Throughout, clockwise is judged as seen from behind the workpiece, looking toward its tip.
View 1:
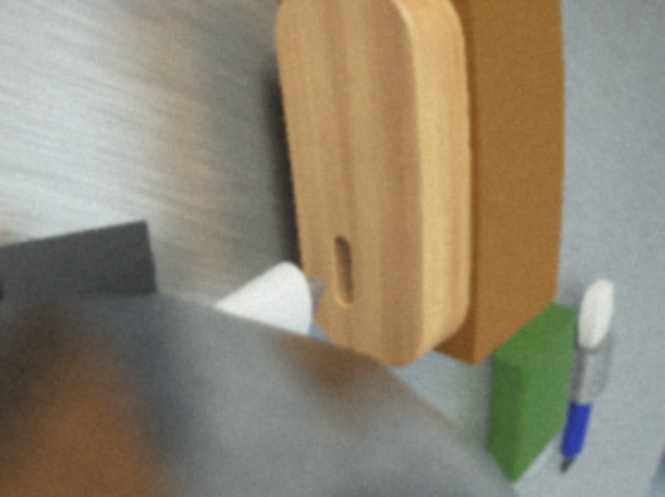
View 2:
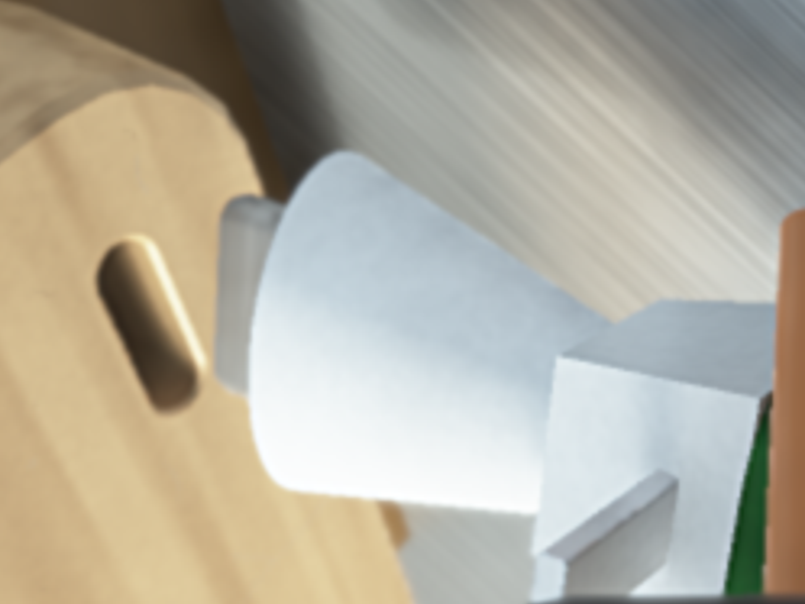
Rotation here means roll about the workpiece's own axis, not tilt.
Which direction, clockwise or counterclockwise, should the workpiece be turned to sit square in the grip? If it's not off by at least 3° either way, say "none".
Counterclockwise
